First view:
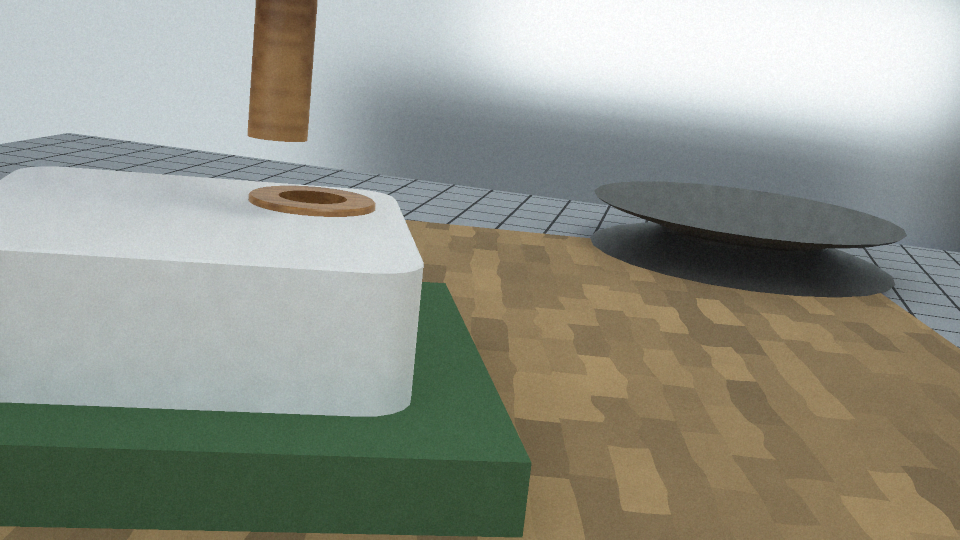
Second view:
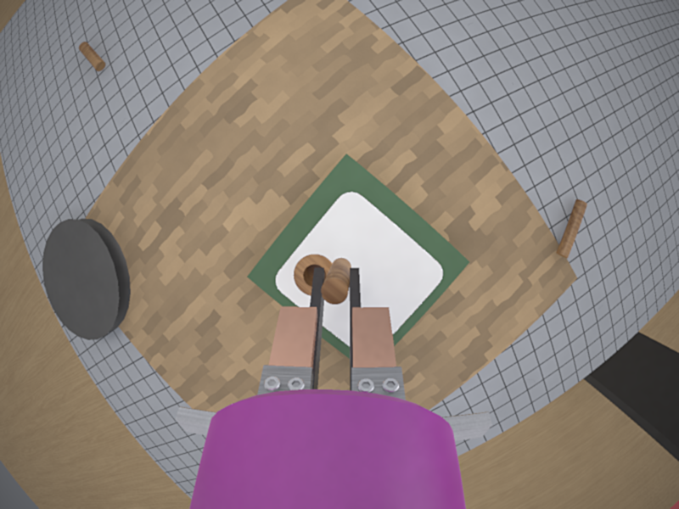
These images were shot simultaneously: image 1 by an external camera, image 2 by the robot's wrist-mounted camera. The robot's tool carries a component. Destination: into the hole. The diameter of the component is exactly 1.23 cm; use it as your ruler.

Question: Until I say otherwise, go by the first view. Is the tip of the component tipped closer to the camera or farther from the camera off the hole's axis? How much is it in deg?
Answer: closer, 2°
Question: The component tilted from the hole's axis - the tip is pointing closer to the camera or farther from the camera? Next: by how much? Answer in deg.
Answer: closer, 2°
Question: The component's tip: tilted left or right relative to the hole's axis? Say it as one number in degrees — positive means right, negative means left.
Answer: 0
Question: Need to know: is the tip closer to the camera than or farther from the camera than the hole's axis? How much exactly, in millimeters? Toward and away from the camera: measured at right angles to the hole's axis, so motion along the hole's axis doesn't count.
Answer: closer, 18 mm
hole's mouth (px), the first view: (312, 197)
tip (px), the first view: (277, 138)
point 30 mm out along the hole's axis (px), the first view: (322, 63)
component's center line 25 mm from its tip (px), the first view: (285, 14)
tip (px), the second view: (341, 267)
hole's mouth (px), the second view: (314, 275)
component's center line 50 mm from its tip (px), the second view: (335, 290)
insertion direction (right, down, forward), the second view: [0.04, -0.15, 0.99]
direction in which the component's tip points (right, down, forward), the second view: [0.06, -0.17, 0.98]
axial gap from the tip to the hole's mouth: 15 mm
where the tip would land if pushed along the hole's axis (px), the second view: (342, 263)
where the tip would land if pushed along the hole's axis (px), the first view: (273, 209)
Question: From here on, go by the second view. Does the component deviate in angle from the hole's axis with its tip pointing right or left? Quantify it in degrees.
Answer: right, 1°
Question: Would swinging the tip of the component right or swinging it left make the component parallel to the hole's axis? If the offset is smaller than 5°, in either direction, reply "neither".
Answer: neither
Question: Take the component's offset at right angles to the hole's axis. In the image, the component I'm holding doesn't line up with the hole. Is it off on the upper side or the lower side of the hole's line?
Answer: upper
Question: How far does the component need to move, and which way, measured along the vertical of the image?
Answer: 9 mm toward the bottom
